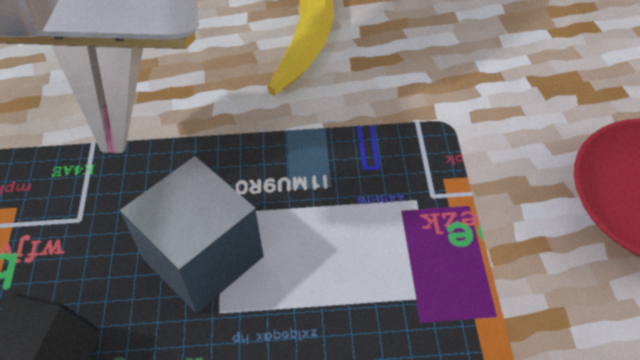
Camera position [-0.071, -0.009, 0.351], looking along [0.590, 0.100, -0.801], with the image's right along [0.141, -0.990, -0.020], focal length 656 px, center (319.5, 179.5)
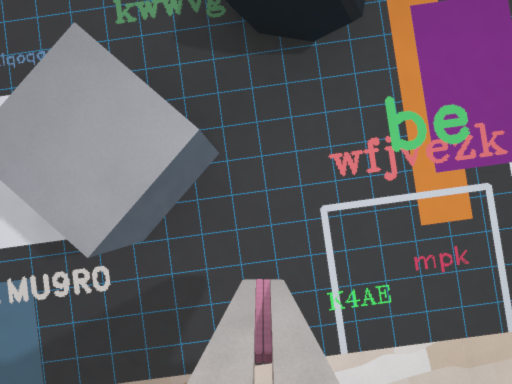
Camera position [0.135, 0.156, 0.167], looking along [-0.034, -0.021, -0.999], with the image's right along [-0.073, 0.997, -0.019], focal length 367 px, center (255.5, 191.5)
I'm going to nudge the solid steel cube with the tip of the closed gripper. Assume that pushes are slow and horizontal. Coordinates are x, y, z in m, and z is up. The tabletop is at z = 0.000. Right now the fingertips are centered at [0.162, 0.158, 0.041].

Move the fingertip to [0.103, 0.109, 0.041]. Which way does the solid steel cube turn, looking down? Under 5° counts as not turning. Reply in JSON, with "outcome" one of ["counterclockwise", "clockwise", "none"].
{"outcome": "counterclockwise"}
